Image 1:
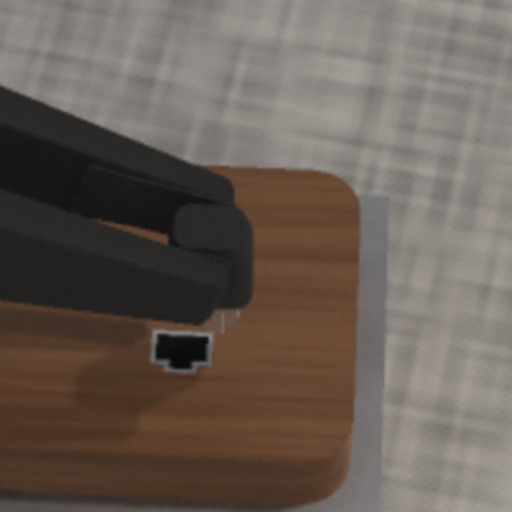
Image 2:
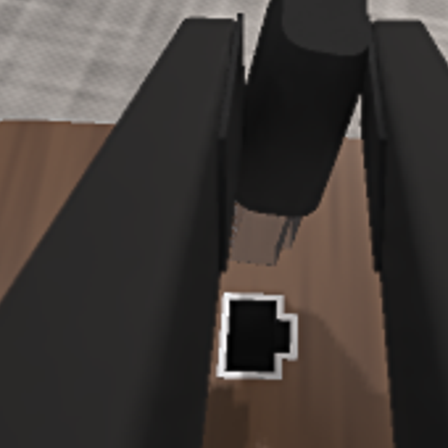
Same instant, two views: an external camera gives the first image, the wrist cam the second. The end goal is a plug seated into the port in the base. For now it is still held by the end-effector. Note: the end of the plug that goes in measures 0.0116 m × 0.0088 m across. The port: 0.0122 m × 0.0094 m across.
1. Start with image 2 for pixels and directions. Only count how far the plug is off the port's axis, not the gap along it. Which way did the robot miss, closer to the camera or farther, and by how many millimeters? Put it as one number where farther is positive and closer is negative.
+7.4 mm
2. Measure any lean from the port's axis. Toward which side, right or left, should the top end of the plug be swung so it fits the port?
left
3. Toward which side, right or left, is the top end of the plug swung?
right
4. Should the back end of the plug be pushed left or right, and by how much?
Left, 8°
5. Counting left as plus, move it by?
-1.2 mm
